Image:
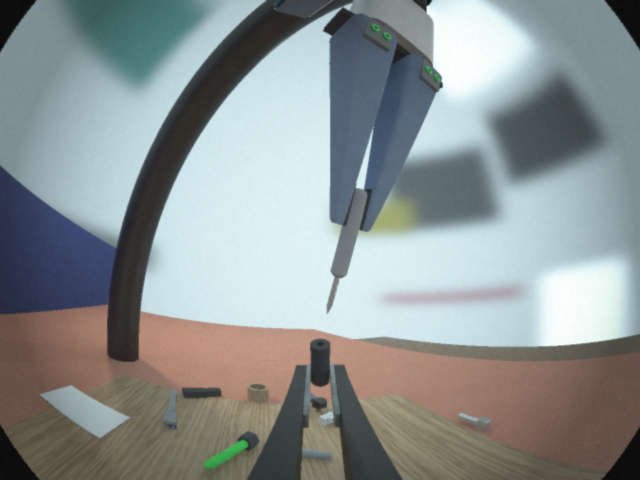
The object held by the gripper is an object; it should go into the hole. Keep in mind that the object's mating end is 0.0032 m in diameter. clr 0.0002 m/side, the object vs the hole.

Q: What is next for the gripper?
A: Tilt the object's back end 14° left and 6° towards the camera, pivoting on its tip. Move the object 3.2 mm left and 14.8 mm towards the camera. Then guide it straight in.
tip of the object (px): [327, 314]
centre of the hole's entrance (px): [320, 343]
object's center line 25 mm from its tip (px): [339, 269]
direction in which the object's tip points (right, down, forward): [-0.25, 0.97, 0.04]
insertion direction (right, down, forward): [0.00, 0.99, 0.14]
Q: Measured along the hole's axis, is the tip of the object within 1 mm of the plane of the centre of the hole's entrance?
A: no
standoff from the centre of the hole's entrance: 9.2 mm
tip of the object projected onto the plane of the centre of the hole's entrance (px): [326, 328]
